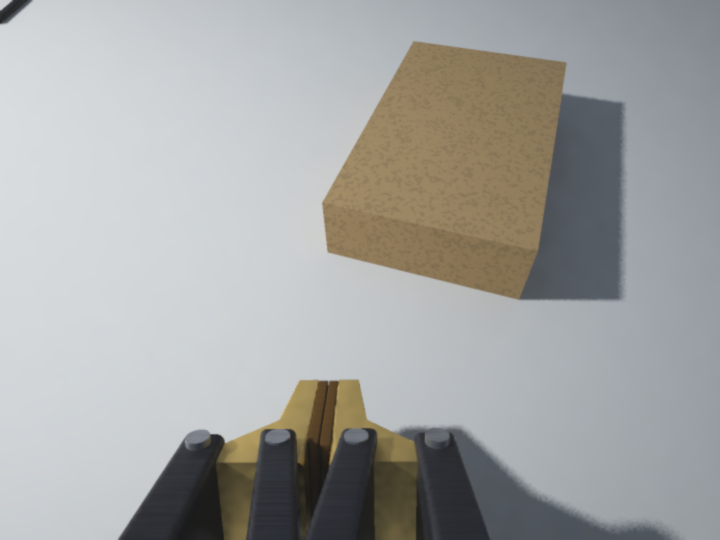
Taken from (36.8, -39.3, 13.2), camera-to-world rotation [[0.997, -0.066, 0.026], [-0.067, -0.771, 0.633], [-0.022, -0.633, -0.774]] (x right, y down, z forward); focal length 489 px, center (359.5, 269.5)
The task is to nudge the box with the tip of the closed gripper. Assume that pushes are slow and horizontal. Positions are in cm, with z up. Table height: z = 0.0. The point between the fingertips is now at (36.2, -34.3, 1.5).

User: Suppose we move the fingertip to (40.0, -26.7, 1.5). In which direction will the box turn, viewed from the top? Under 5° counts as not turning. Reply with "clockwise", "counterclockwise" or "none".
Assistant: none

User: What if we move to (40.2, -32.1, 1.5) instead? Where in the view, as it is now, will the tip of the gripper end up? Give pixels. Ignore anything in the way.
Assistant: (473, 329)
